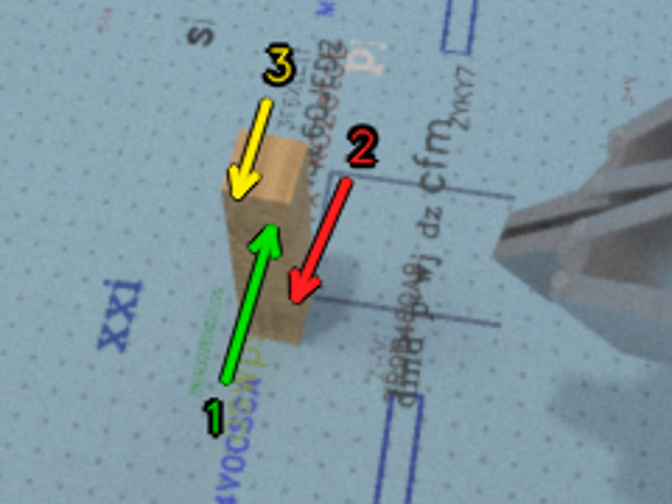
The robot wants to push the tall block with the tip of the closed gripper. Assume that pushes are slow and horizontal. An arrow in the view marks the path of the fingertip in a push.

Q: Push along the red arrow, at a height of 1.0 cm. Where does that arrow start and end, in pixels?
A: From (346, 181) to (296, 297)

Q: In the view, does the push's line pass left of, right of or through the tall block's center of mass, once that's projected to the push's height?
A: Right of it

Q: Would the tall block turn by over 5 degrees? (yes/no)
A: yes
